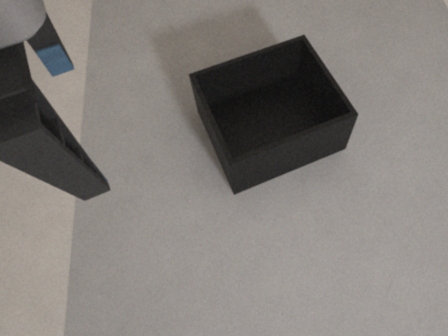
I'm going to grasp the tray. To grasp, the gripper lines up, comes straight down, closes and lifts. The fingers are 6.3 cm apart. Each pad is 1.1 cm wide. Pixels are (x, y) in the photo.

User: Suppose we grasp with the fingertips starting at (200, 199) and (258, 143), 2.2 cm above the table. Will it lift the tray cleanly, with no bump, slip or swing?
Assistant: Yes
